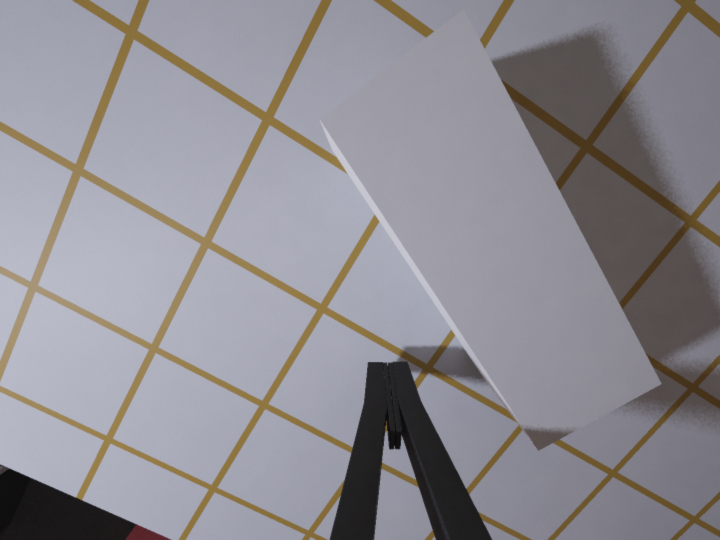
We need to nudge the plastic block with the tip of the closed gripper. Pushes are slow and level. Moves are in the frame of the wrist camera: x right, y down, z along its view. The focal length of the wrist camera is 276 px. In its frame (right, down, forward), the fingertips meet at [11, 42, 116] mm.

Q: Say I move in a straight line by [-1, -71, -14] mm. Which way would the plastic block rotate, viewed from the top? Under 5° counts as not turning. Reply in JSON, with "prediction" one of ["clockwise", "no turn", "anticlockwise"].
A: {"prediction": "clockwise"}

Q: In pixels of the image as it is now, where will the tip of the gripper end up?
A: [388, 192]

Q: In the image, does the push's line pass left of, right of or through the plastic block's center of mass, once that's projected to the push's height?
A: Left of it

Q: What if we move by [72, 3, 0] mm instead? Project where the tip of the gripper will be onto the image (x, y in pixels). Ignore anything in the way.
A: [558, 377]
